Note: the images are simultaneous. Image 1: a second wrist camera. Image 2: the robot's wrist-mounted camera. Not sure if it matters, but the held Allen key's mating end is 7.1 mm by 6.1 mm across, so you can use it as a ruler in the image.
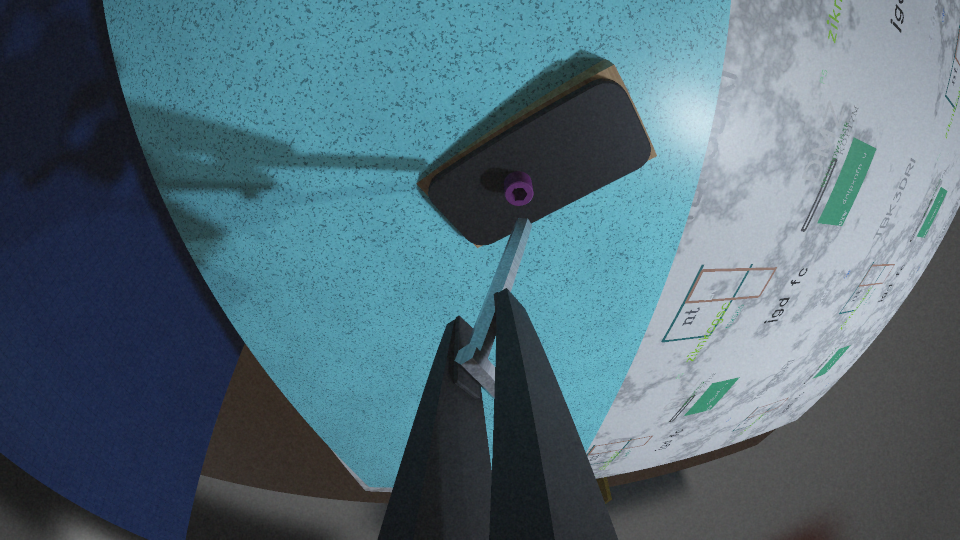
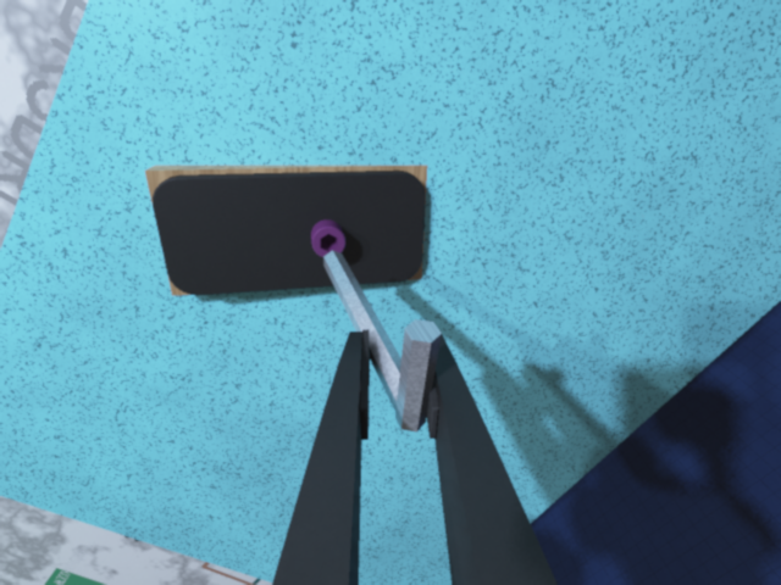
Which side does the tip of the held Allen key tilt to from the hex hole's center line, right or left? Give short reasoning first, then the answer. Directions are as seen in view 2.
Tip at [332, 259]
50 mm back along its center line: [386, 360]
If it were straight, that would be at [348, 336]
The difference has a component of 33.1 px right
At about 4.16 px/mm, that's 33.1 / 4.16 = 8.0 mm
Its rear end leans asin(8.0 / 50) = 9° that way, so its tip points left
Answer: left
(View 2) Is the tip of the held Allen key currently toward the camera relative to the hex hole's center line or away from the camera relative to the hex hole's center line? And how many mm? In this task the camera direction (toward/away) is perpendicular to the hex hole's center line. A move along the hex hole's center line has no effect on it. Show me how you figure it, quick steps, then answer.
View 2: tip at [332, 259], hex hole at [328, 243]
View 1: tip at [523, 224], hex hole at [519, 194]
Let g be the gap along the axis, d the offset away from view 2's camera, and s the offset to the right in view 2
s ≈ 0.1 mm
In view 2 it looks 5.4 mm out along the axis: 0.33 g + 0.94 d = 5.4
In view 1 it looks 11.7 mm out along the axis: 0.54 g - 0.69 d + 0.49 s = 11.7
Solving: g = 20.0 mm, d = -1.3 mm
Answer: toward, 1.3 mm
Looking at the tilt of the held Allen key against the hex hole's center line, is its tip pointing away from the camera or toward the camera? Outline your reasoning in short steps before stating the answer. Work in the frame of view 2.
Tip at [332, 259]
50 mm back along its center line: [386, 360]
If it were straight, that would be at [348, 336]
The difference has a component of 36.3 px away from the camera
At about 3.48 px/mm, that's 36.3 / 3.48 = 10.4 mm
Its rear end leans asin(10.4 / 50) = 12° that way, so its tip points toward the camera
Answer: toward
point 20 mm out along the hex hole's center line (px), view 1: [521, 222]
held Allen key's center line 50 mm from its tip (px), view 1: [489, 318]
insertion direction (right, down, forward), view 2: [-0.18, -0.42, 0.89]
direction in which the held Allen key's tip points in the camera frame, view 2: [-0.36, -0.56, 0.75]
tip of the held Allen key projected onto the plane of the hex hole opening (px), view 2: [328, 239]
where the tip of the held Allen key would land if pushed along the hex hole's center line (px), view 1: [520, 196]
